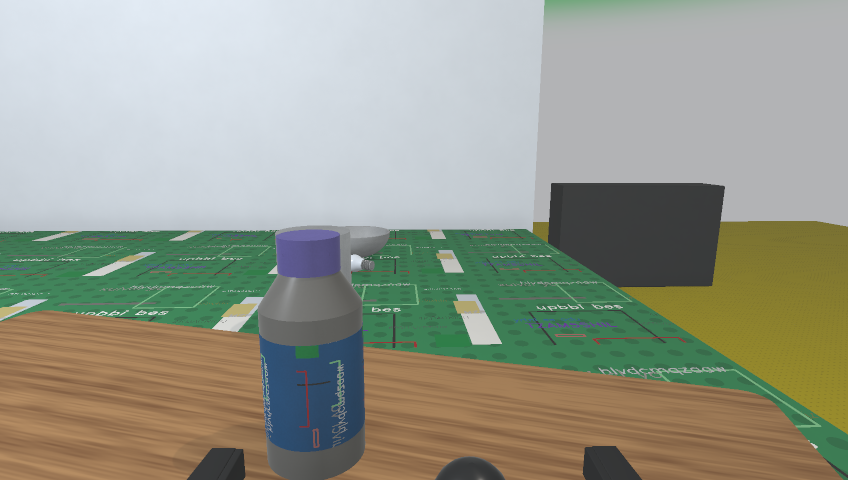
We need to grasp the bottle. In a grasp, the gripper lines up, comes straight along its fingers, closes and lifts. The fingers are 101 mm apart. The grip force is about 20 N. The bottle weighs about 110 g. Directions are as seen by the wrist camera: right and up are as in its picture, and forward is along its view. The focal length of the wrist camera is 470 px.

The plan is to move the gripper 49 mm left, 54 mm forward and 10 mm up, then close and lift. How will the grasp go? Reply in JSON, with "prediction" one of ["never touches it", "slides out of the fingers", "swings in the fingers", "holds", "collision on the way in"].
{"prediction": "never touches it"}
